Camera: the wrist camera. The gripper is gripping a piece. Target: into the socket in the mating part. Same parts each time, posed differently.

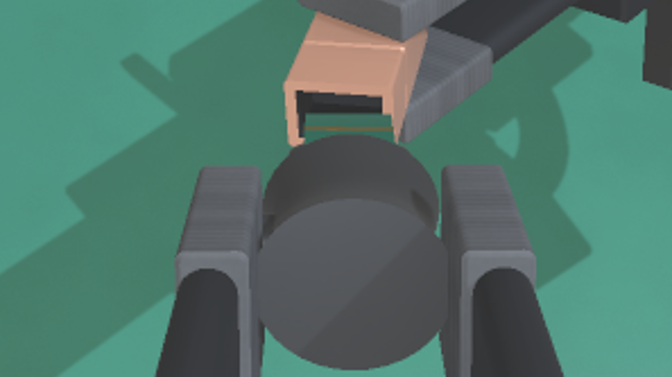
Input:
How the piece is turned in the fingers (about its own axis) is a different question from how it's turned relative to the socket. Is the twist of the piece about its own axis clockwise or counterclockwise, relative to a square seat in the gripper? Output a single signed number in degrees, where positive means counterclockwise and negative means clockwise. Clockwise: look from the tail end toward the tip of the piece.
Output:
-1

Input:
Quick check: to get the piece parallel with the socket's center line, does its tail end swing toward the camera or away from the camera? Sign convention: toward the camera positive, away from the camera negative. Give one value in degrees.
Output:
-19

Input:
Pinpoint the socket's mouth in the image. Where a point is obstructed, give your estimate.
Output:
x=339, y=117

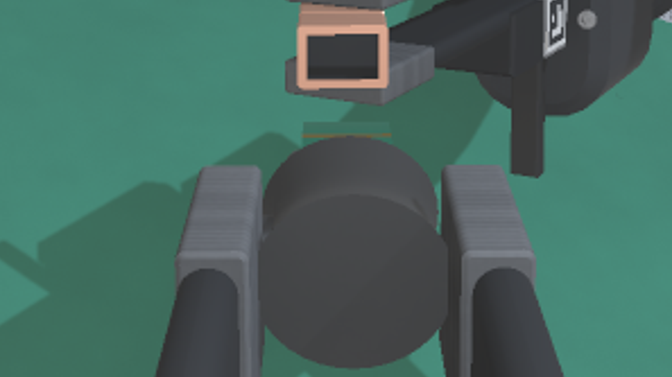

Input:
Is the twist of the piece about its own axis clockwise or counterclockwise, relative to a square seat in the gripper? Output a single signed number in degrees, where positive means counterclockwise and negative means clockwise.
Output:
0

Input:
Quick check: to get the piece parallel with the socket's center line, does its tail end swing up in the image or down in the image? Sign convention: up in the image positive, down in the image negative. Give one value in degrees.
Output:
0

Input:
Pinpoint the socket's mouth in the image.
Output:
x=342, y=57

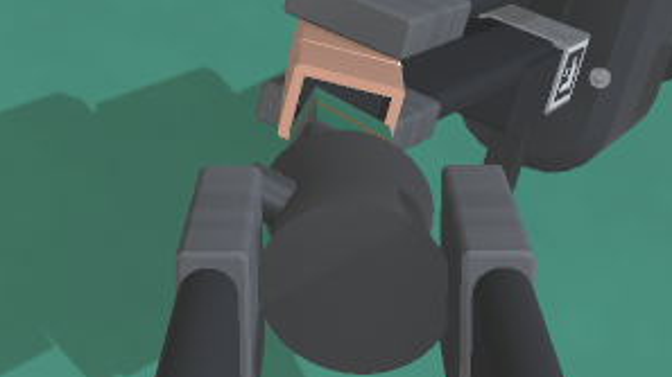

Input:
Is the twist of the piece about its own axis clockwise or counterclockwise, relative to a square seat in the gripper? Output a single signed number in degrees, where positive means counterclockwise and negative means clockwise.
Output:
-30

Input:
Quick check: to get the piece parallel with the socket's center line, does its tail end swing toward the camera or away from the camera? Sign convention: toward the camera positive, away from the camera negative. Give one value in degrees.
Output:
0

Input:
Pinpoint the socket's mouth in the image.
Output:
x=340, y=113

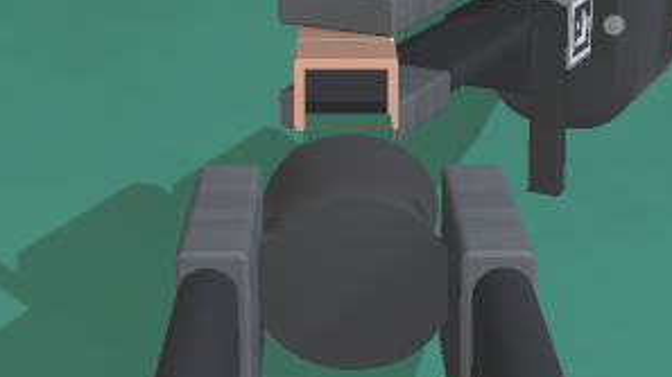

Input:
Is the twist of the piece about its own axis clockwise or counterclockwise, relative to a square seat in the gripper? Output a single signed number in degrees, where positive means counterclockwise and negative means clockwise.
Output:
0

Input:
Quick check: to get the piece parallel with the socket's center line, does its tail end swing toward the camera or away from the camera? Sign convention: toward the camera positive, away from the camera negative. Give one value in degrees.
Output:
0

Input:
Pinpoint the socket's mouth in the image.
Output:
x=346, y=94

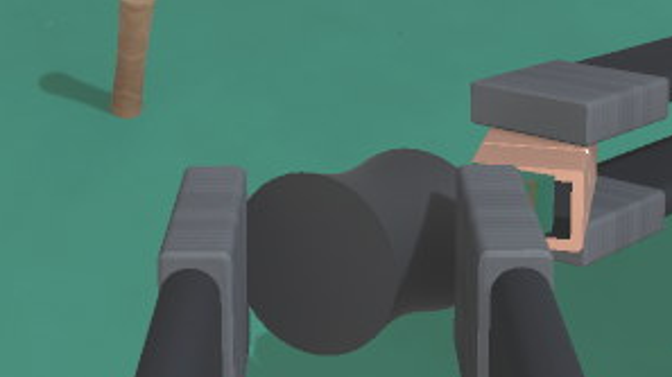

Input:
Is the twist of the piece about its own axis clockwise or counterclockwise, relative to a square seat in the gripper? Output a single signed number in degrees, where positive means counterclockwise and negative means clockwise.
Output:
-3

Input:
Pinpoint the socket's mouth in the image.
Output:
x=524, y=207

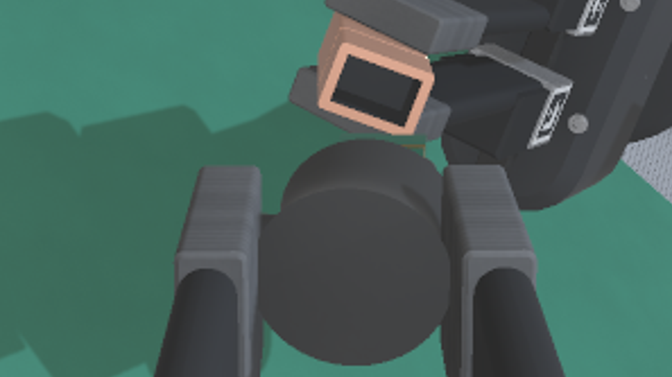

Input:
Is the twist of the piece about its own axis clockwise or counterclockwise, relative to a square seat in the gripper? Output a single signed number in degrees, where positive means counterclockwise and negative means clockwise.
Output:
1

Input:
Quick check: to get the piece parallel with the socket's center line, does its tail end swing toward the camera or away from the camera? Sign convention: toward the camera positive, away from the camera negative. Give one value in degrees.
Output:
-4

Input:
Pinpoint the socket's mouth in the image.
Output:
x=376, y=91

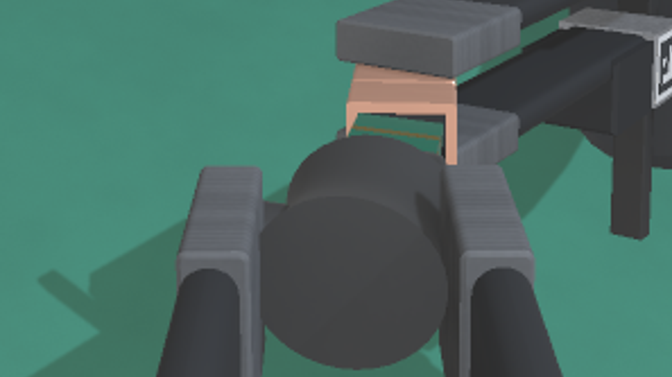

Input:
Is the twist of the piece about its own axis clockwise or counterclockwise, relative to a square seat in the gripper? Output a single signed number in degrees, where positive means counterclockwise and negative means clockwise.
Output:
-5

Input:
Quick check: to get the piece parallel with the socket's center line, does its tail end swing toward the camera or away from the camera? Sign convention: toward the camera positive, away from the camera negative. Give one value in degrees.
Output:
0

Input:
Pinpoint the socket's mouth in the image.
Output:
x=401, y=140

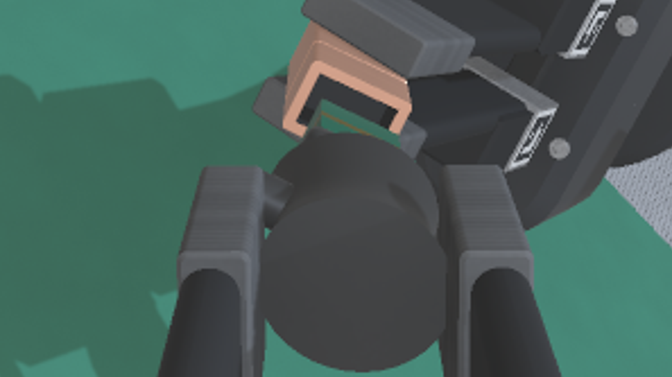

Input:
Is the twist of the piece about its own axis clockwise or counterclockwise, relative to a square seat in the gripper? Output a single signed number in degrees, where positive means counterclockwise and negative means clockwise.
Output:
-27

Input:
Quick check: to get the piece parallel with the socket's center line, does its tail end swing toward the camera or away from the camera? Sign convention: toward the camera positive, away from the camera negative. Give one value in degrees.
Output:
0

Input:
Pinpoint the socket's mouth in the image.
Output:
x=346, y=115
